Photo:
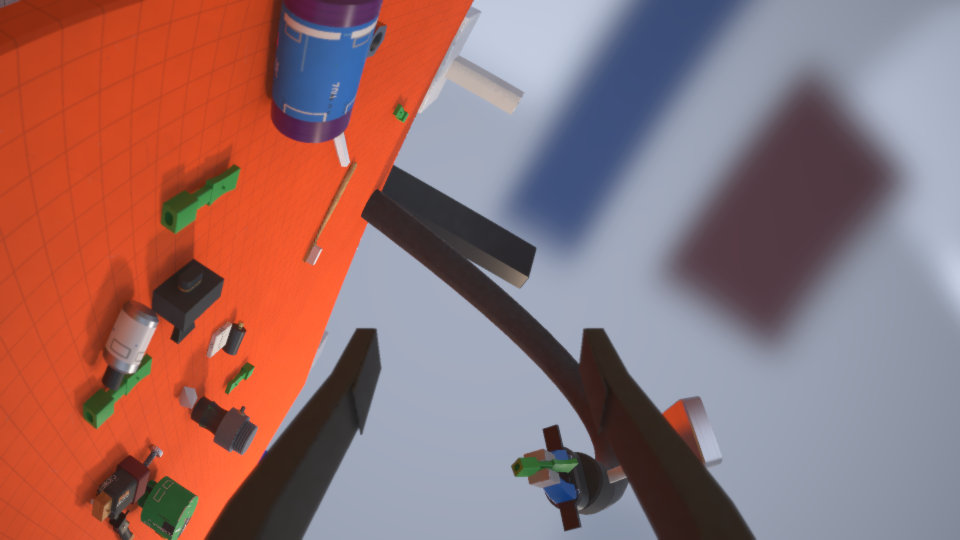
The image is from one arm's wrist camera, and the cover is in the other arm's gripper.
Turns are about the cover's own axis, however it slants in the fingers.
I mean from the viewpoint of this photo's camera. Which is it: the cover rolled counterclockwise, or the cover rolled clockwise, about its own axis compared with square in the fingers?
counterclockwise
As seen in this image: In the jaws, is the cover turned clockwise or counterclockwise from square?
counterclockwise
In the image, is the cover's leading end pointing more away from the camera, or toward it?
toward
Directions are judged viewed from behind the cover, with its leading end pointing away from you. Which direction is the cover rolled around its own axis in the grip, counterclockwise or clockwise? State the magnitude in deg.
clockwise, 15.1 degrees
